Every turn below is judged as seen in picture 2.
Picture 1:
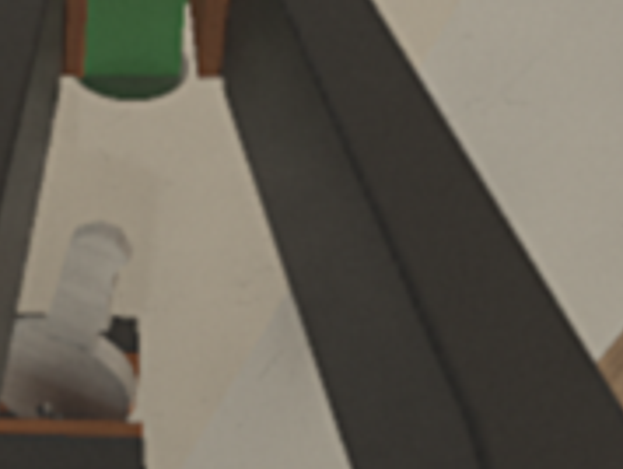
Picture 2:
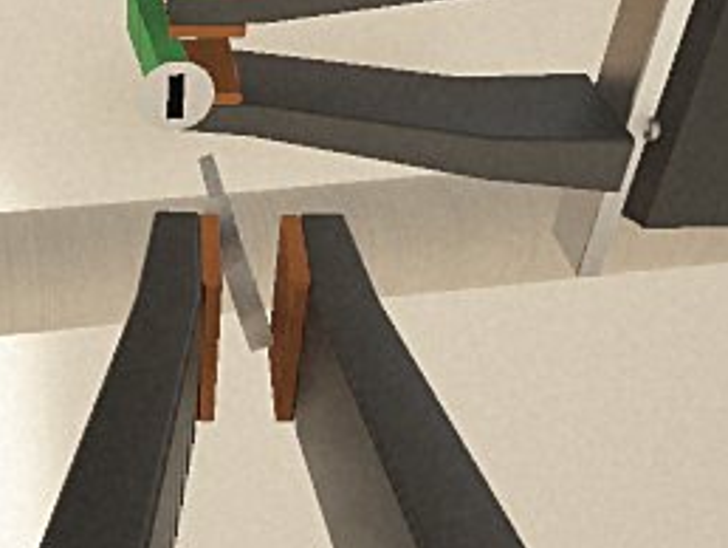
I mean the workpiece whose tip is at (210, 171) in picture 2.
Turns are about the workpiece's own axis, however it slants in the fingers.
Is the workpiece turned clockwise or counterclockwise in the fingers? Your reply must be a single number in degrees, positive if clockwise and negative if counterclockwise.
-18.9
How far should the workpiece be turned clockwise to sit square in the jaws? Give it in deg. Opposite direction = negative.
+18.9
